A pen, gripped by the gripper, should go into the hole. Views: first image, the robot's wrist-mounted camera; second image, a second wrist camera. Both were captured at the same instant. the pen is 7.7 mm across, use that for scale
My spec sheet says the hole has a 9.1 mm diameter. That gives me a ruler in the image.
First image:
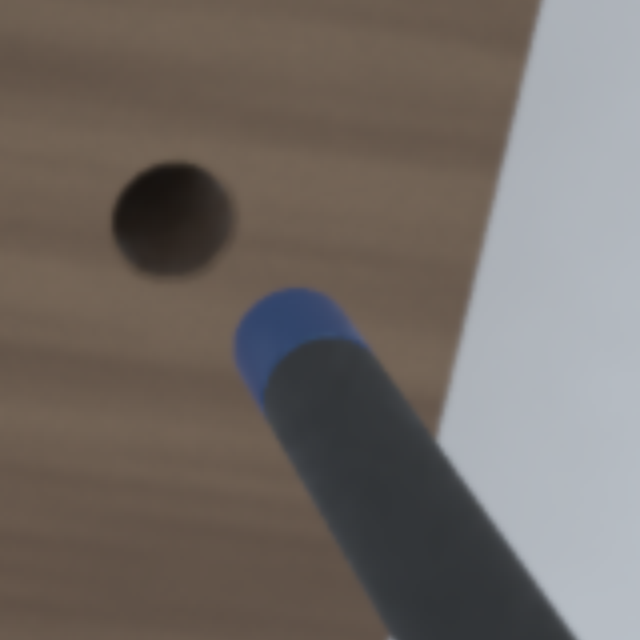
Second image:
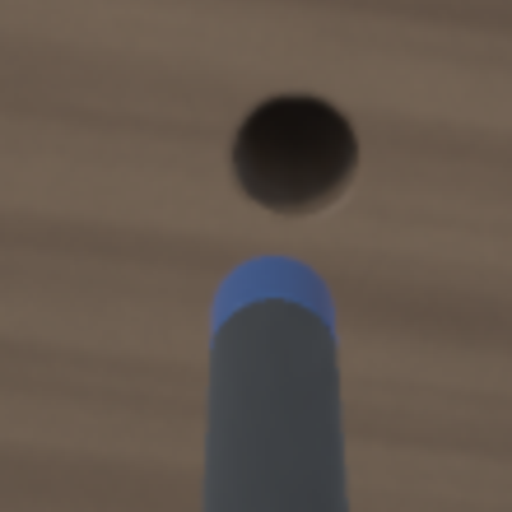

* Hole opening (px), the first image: (172, 221)
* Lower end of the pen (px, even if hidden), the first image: (289, 340)
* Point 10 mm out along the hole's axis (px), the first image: (196, 258)
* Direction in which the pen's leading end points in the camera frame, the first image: [0.00, -0.32, 0.95]
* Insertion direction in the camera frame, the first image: [0.00, -0.31, 0.95]
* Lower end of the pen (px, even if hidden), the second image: (273, 311)
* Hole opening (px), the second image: (295, 157)
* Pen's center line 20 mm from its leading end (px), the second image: (274, 402)
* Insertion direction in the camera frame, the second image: [0.00, -0.25, 0.97]
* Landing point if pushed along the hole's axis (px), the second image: (275, 181)
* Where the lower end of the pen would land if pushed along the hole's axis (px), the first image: (193, 198)

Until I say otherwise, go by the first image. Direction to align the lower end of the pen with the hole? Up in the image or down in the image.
Down

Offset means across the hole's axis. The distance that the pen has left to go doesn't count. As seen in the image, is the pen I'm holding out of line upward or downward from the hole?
upward

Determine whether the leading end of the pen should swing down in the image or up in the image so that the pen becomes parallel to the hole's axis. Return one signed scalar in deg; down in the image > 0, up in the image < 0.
0
